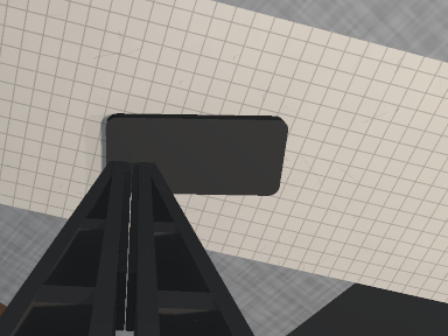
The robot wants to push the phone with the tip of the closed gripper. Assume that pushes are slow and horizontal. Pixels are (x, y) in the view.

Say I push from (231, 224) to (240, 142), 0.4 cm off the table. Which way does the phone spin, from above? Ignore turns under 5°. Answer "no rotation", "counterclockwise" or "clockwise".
counterclockwise
